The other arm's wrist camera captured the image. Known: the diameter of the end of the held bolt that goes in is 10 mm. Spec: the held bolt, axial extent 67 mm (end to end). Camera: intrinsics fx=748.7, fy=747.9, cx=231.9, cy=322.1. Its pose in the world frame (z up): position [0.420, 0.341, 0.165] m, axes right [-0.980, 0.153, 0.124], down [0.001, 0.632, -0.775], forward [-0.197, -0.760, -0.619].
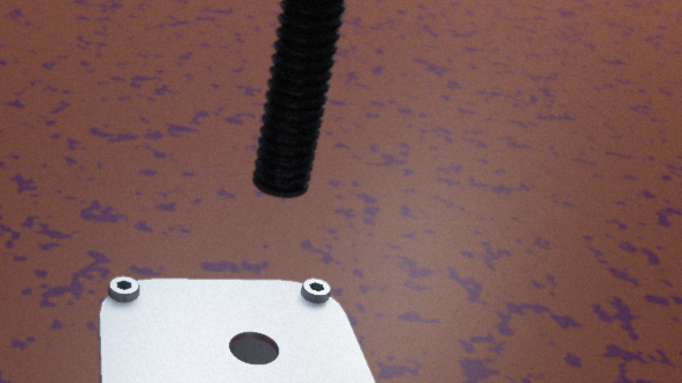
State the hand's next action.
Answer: Move the held bolt 1 mm to the right. Then push it straight in.
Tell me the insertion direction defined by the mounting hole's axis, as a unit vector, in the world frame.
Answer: [0.00, 0.00, -1.00]
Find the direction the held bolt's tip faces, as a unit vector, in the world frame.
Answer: [0.00, 0.00, -1.00]
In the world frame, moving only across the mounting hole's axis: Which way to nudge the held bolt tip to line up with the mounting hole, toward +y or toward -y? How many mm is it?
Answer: 0 mm
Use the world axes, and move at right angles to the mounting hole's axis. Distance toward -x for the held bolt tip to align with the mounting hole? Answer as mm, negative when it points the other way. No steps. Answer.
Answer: 1
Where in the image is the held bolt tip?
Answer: (279, 185)
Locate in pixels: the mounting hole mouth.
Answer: (254, 347)
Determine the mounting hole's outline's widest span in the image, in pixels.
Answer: 51 px
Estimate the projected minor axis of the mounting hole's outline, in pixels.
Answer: 33 px
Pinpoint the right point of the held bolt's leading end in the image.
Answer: (307, 190)
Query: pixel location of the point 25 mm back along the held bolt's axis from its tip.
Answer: (307, 36)
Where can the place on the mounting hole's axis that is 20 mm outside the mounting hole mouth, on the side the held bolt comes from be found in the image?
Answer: (269, 265)
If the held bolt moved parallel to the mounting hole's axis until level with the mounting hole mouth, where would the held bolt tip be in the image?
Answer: (250, 346)
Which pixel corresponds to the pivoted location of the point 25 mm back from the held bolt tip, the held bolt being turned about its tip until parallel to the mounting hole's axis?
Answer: (307, 36)
